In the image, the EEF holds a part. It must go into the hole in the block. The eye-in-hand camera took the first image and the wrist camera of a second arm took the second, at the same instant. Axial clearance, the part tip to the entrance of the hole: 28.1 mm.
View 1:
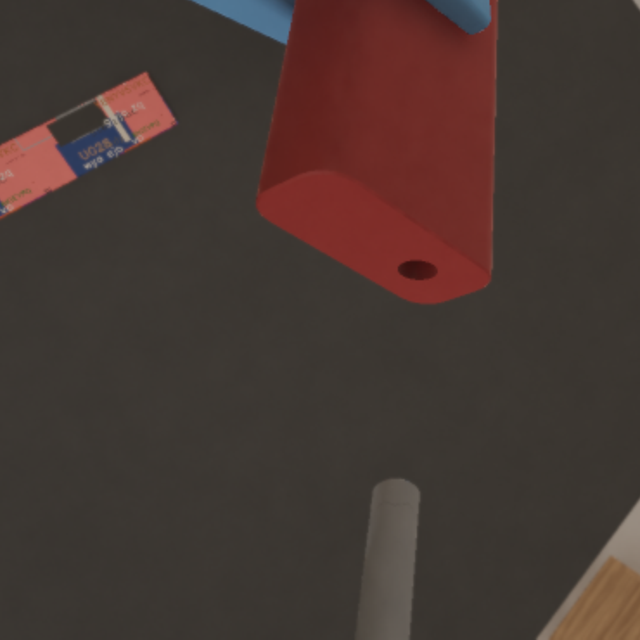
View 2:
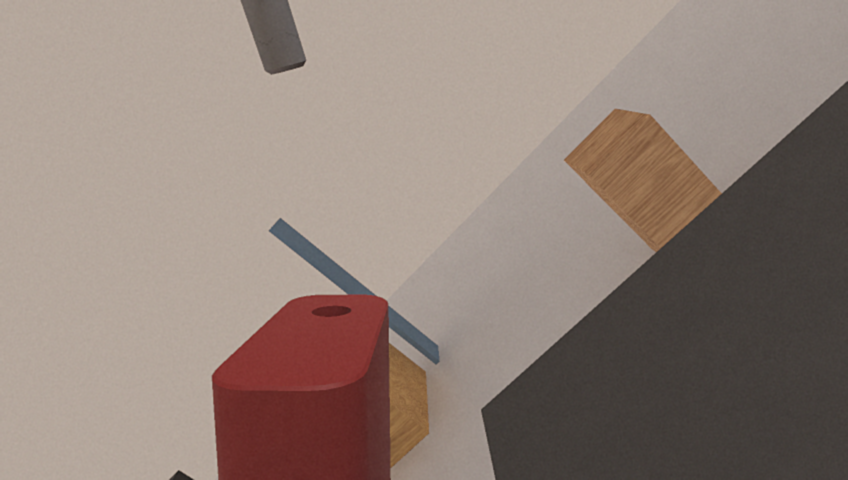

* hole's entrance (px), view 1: [417, 270]
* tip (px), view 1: [396, 489]
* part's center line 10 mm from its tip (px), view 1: [387, 582]
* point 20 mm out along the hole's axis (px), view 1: [405, 428]
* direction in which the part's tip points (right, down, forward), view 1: [-0.04, -0.61, 0.79]
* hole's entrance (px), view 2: [331, 311]
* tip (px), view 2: [287, 70]
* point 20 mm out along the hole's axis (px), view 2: [326, 147]
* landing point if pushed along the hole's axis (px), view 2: [297, 321]
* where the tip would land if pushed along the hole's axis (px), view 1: [415, 248]

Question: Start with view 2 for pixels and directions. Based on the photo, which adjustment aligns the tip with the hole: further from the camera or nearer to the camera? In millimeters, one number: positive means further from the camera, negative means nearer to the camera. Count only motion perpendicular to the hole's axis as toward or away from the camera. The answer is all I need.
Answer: +3

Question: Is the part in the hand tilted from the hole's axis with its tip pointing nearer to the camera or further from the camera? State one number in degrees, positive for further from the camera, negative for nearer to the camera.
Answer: +12

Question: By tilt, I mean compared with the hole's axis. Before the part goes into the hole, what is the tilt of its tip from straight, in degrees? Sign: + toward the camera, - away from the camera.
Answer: -12°

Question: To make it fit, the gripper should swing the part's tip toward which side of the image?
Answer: Left
